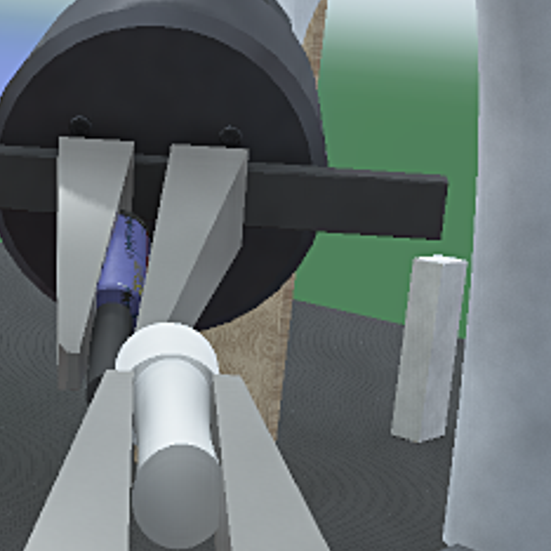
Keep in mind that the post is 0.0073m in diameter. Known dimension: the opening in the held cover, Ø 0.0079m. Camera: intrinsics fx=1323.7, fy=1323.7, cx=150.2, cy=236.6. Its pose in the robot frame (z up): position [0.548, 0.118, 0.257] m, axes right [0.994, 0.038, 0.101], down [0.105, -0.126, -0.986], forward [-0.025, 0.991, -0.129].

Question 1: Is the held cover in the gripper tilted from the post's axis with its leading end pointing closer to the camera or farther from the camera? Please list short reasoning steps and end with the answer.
If it were straight, the held cover would be seen about 27° from end-on
It's seen about 22° from end-on
Its rear end leans 27 - 22 = 5° closer to the camera, so its leading end points farther from the camera
=> farther

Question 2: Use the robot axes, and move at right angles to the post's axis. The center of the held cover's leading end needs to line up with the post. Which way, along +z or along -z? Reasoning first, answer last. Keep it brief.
Move right ≈ -8.6 mm, along [0.99, 0.05, 0.09]
Move farther from the camera ≈ 14.3 mm, along [0.08, 0.23, -0.97]
z: -8.6 × 0.09 + 14.3 × -0.97 = -14.6 mm
=> -z

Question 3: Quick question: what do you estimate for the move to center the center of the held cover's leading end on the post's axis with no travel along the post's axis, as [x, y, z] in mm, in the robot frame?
[-7.4, 2.9, -14.6]

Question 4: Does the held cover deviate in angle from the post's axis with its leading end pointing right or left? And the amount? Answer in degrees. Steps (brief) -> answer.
Leading end at (166, 370)
30 mm back along its center line: (176, 465)
If it were straight, that would be at (170, 483)
The difference has a component of 5.7 px right
At about 8.42 px/mm, that's 5.7 / 8.42 = 0.7 mm
Its rear end leans asin(0.7 / 30) = 1° that way, so its leading end points left
=> left, 1°

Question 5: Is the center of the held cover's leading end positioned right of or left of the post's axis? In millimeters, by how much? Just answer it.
right, 8.6 mm

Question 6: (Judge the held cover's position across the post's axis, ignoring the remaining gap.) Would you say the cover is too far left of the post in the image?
No

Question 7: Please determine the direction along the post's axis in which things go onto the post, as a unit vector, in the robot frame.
[-0.07, 0.97, 0.23]

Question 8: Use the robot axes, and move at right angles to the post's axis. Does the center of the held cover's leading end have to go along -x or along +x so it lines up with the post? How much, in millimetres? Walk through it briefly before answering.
Move right ≈ -8.6 mm, along [0.99, 0.05, 0.09]
Move farther from the camera ≈ 14.3 mm, along [0.08, 0.23, -0.97]
x: -8.6 × 0.99 + 14.3 × 0.08 = -7.4 mm
=> -x, 7.4 mm

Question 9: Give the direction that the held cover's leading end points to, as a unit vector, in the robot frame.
[-0.08, 0.99, 0.15]

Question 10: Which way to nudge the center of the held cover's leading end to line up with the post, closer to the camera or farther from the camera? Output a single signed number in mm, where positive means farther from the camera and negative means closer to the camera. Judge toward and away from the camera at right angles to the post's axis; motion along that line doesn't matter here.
14.3

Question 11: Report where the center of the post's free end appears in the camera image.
(108, 395)

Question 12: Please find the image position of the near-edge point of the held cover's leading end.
(167, 321)

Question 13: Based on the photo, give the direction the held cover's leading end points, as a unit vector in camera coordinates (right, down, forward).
[-0.03, -0.28, 0.96]

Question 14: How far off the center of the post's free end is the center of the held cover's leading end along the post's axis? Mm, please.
19.6 mm

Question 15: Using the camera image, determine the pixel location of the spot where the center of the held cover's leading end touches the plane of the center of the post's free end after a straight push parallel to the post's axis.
(164, 313)
